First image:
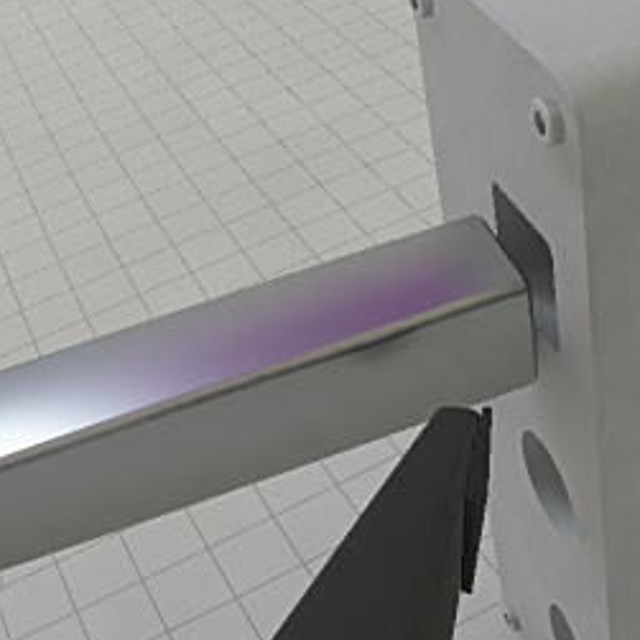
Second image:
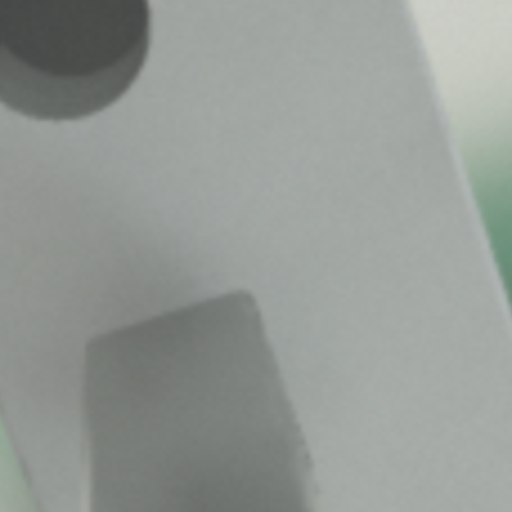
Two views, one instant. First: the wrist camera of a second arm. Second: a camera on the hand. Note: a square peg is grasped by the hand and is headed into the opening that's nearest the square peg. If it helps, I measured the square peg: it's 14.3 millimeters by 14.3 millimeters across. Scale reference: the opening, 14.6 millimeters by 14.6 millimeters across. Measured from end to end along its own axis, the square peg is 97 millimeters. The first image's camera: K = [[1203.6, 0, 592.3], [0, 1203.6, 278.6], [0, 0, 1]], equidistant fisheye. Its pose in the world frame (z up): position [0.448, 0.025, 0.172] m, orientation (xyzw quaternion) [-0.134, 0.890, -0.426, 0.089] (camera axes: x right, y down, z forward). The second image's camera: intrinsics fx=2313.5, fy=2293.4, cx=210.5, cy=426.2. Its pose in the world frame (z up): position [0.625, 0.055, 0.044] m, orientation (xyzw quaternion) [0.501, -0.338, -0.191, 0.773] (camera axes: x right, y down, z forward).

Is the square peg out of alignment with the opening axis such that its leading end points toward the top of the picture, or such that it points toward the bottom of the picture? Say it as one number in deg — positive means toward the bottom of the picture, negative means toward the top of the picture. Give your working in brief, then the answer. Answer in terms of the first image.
Leading end at (509, 296)
50 mm back along its center line: (58, 450)
If it were straight, that would be at (60, 461)
The difference has a component of 10.7 px toward the top of the picture
At about 10.01 px/mm, that's 10.7 / 10.01 = 1.1 mm
Its rear end leans asin(1.1 / 50) = 1° that way, so its leading end points toward the bottom of the picture
Answer: 1

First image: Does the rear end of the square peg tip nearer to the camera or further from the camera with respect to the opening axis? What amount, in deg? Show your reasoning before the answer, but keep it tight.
If it were straight, the square peg would be seen about 74° from end-on
It's seen about 75° from end-on
Its rear end leans 75 - 74 = 1° further from the camera, so its leading end points nearer to the camera
Answer: Further, 1°

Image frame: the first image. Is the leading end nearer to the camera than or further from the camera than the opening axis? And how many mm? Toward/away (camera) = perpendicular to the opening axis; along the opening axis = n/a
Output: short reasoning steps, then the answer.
The first image: leading end at (509, 296), opening at (525, 266)
The second image: leading end at (193, 394), opening at (203, 425)
Let g be the gap along the axis, d the offset away from the first image's camera, and s the offset downward in the first image
s ≈ 2.4 mm
In the first image it looks 2.6 mm out along the axis: 0.95 g + 0.3 d = 2.6
In the second image it looks -2.6 mm out along the axis: 0.28 g - 0.8 d - 0.53 s = -2.6
Solving: g = 2.0 mm, d = 2.4 mm
Answer: Further, 2.4 mm

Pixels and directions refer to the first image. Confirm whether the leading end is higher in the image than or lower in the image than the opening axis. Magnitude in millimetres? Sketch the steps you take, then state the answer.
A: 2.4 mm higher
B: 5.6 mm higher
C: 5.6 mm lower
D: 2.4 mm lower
Leading end at (509, 296), opening at (525, 266)
Gap along the axis ≈ 2.0 mm
Pushed straight in, it lands at (527, 290)
Its miss has a component of 22.5 px toward the bottom of the picture
Scale that way ≈ 9.42 px/mm
Offset = 22.5 / 9.42 = 2.4 mm
Answer: D
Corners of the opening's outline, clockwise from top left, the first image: (490, 176), (551, 247), (561, 358), (502, 283)
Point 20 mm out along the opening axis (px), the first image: (347, 330)
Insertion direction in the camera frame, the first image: [0.88, -0.33, 0.35]
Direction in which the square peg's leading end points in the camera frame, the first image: [0.90, -0.31, 0.32]
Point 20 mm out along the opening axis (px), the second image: (208, 500)
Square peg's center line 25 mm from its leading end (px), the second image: (208, 484)
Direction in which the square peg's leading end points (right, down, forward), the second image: [-0.05, -0.27, 0.96]
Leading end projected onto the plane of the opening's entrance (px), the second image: (192, 387)
